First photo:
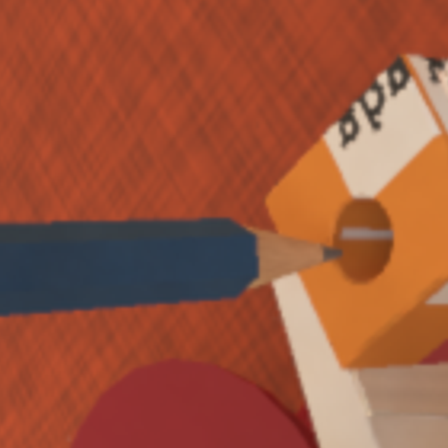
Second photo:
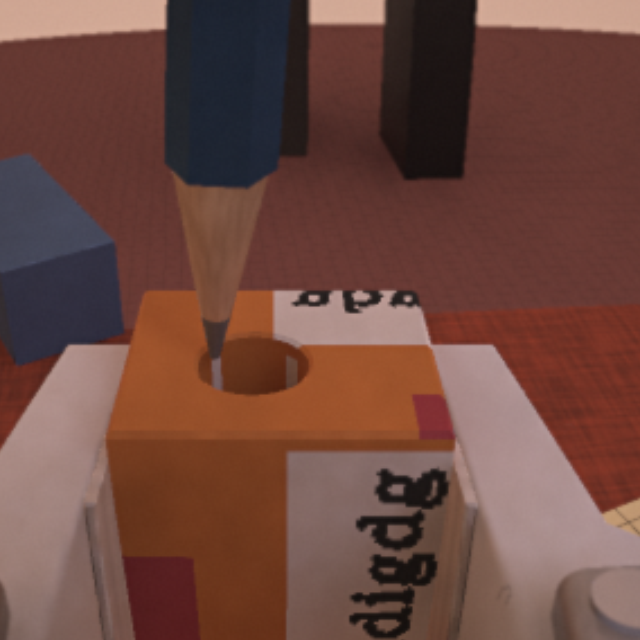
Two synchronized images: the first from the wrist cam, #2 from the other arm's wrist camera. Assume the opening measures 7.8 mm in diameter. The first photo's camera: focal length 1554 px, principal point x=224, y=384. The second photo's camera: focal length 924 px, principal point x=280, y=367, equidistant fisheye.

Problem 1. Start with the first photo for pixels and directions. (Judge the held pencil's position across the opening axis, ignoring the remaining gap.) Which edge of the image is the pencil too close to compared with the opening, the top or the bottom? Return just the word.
bottom
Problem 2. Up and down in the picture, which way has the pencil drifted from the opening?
Down
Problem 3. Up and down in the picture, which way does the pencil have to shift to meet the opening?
Up
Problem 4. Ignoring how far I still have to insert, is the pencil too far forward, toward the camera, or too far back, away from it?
It's too far back.
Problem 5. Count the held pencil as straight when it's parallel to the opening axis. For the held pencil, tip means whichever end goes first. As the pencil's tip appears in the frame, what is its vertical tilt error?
Tip tilted up
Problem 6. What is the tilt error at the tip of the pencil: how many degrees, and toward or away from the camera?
6° away from the camera
